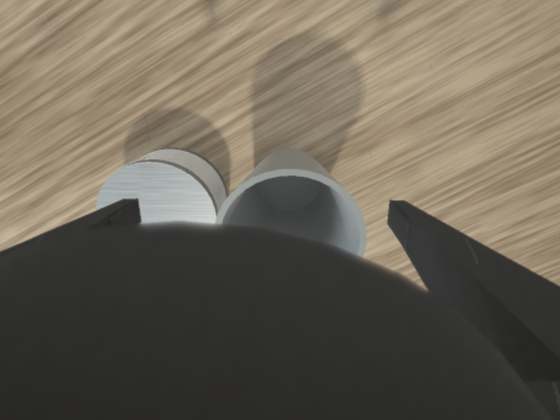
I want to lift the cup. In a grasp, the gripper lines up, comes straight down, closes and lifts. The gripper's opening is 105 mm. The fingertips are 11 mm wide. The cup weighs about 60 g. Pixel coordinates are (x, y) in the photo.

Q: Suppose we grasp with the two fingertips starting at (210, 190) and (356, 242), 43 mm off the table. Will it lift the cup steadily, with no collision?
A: Yes.
